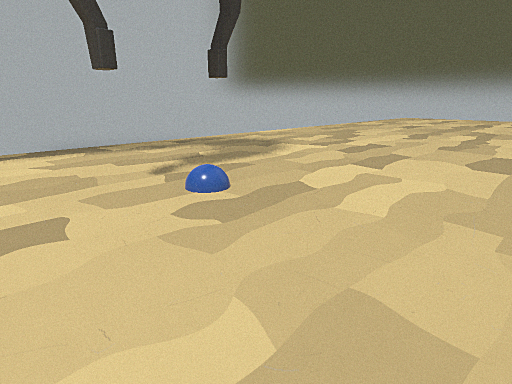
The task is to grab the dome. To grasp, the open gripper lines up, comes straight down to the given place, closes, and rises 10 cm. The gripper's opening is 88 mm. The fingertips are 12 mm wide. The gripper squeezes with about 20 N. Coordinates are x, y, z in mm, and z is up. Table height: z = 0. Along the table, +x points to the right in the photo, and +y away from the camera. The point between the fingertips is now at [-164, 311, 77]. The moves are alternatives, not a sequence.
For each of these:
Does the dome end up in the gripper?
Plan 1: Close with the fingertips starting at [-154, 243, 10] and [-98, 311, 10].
No
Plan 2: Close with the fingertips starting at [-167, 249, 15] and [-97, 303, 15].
No
